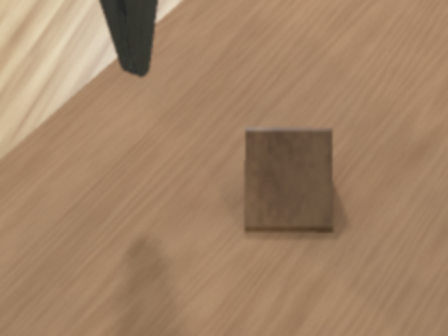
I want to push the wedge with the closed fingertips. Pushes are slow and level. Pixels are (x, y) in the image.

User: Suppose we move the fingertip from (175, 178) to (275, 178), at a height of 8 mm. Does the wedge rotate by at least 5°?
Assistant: No
